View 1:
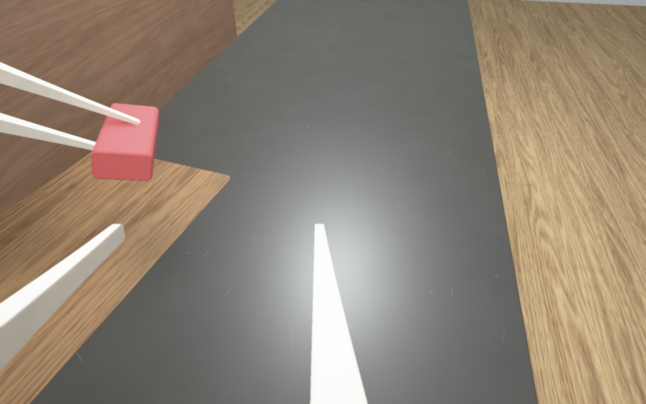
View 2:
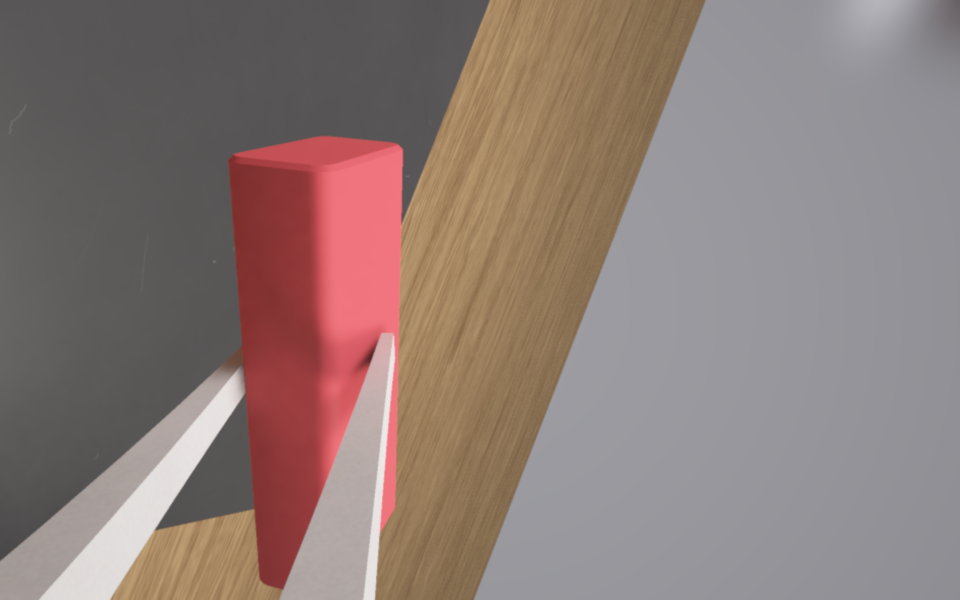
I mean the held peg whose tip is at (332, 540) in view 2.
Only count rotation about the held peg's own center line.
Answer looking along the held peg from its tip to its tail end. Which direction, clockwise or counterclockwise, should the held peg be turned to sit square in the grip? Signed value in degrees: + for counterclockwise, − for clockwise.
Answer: -14.9
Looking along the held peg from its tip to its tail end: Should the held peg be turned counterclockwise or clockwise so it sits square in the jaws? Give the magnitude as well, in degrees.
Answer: 14.9° clockwise
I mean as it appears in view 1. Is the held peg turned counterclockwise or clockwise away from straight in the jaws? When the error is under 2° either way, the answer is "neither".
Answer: Counterclockwise
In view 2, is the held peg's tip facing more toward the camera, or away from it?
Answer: Away
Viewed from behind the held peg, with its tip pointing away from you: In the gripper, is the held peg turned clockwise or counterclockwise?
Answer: Clockwise
